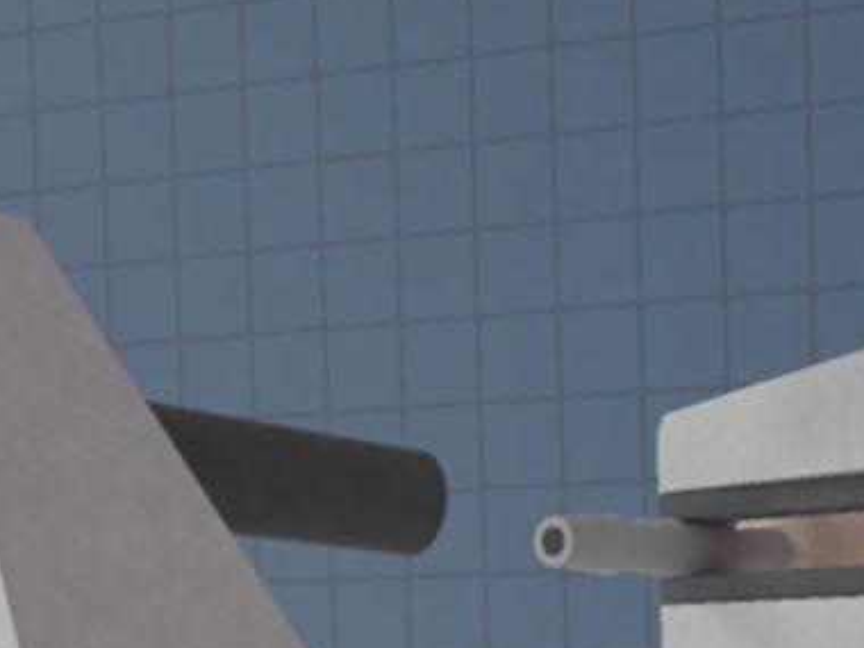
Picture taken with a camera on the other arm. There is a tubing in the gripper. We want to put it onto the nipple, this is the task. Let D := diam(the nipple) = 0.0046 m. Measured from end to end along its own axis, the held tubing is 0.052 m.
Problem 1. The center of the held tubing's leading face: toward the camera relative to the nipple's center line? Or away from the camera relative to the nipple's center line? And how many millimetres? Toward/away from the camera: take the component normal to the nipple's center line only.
away, 2.5 mm

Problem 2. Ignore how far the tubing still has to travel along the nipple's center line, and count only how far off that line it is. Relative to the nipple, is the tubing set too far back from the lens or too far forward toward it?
Too far back from the lens, 2.5 mm.

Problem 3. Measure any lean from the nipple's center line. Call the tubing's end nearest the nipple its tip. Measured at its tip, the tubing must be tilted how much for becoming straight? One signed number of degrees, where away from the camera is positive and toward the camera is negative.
+9°
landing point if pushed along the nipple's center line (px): (528, 512)
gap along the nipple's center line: 11.1 mm
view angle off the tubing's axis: 55°
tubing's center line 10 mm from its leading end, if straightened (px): (301, 495)
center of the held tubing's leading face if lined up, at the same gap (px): (443, 535)
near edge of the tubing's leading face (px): (450, 505)
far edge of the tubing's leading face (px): (386, 502)
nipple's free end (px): (553, 541)
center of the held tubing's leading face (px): (417, 503)

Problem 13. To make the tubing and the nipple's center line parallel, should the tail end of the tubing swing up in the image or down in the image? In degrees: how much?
down, 4°
